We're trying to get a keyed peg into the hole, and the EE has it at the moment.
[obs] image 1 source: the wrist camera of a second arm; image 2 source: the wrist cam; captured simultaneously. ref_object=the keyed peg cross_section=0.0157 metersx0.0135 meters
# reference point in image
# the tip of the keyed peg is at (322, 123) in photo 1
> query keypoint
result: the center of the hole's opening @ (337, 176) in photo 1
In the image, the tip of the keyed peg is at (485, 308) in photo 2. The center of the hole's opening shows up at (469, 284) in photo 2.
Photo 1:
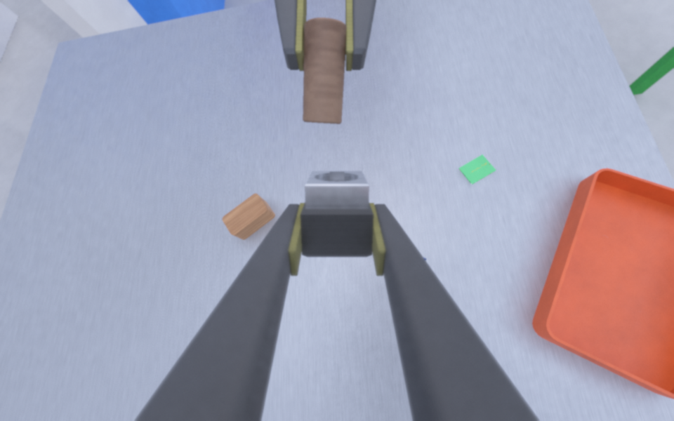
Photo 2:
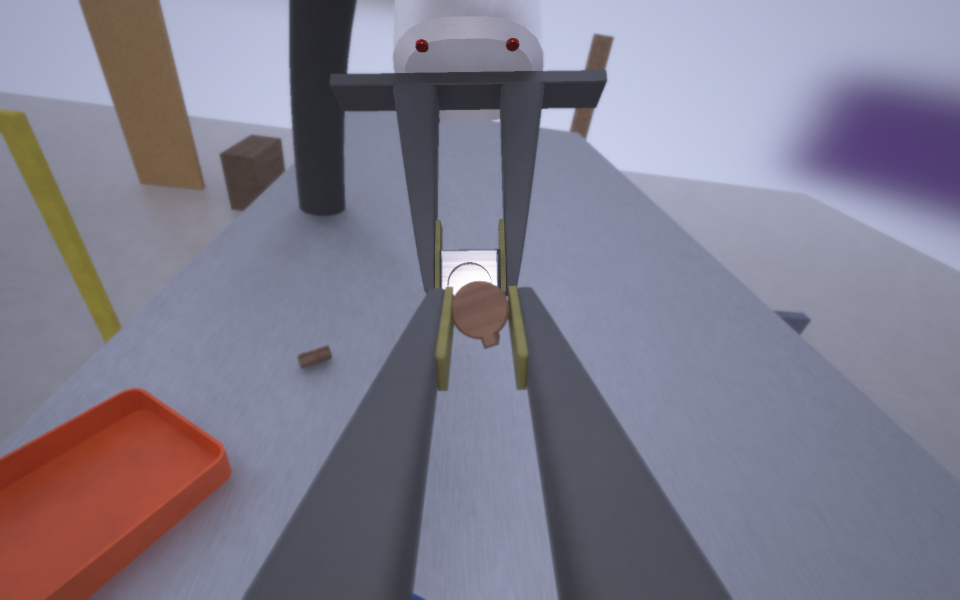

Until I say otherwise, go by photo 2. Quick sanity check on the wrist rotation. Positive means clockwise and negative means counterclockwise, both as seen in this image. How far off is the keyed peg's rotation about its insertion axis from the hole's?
-17°
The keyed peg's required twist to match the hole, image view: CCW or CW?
CW
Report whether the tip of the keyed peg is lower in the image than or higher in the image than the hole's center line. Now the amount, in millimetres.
lower, 8 mm
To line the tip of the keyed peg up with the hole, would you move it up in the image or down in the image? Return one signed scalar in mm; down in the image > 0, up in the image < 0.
-8
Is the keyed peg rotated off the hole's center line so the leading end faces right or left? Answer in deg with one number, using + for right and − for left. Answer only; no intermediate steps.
3
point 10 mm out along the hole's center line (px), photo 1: (337, 146)
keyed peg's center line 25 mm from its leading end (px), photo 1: (325, 42)
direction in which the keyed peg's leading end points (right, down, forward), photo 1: [-0.06, 0.95, 0.30]
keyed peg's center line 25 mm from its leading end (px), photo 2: (480, 309)
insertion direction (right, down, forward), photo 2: [0.00, 0.02, 1.00]
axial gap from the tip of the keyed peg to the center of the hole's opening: 17 mm
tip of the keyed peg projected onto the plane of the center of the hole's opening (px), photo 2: (484, 308)
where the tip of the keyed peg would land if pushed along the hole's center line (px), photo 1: (322, 172)
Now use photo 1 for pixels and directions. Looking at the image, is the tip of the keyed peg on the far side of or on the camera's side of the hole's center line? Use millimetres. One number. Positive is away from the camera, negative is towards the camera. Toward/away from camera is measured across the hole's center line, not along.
9
